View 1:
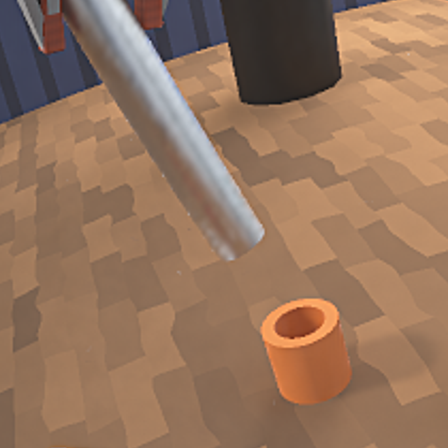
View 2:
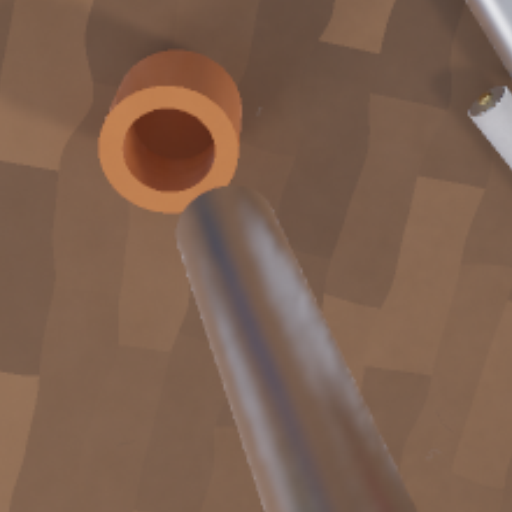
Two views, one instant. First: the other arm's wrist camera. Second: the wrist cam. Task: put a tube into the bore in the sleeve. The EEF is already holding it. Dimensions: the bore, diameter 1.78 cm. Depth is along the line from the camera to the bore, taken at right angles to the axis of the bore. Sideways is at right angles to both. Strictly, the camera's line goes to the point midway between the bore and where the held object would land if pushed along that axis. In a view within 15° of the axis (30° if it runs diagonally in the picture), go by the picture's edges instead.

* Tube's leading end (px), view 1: (240, 243)
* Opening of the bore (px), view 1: (299, 322)
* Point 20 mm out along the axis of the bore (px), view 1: (286, 272)
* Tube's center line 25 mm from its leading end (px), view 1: (199, 178)
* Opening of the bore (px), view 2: (169, 150)
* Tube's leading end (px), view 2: (225, 228)
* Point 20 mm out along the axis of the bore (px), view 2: (159, 190)
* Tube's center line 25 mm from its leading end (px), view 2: (261, 317)
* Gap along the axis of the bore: 37.8 mm
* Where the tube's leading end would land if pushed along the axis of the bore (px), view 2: (233, 147)
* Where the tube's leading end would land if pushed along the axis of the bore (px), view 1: (269, 340)
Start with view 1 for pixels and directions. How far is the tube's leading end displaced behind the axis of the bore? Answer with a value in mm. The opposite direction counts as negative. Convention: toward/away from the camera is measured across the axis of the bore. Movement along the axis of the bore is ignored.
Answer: -5.0
